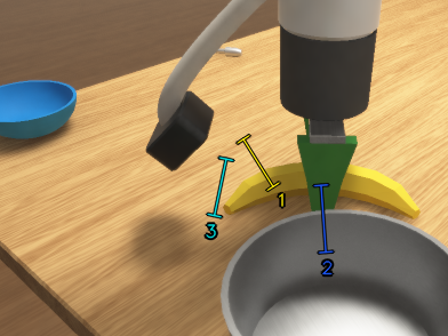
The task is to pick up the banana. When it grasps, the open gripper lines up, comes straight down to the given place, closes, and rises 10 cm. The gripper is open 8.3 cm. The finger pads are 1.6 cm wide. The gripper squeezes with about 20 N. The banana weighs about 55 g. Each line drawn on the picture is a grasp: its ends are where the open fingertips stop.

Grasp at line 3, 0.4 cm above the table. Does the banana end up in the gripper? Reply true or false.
false
